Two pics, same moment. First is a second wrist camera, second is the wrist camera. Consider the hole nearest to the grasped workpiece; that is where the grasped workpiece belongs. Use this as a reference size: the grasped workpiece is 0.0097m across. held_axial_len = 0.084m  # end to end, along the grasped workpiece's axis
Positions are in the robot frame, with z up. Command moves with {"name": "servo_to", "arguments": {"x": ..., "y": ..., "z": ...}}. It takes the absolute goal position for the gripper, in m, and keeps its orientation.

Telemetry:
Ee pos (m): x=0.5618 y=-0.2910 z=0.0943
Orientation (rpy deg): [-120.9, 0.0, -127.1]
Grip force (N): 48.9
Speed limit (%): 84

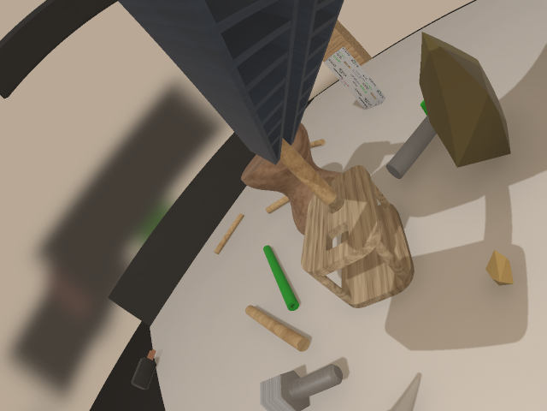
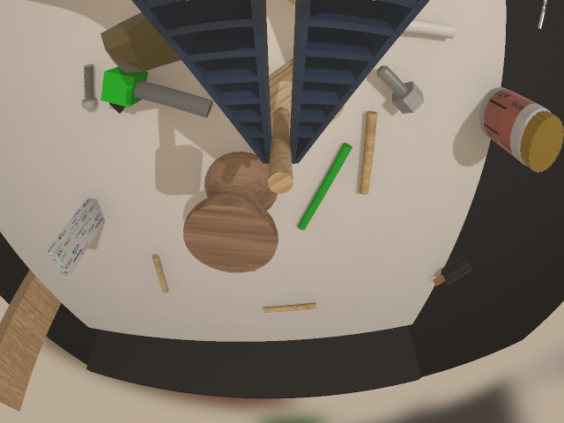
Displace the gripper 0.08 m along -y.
{"name": "servo_to", "arguments": {"x": 0.5618, "y": -0.3710, "z": 0.0943}}

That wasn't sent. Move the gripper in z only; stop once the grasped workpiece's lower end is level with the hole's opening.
{"name": "servo_to", "arguments": {"x": 0.5618, "y": -0.2910, "z": 0.0884}}
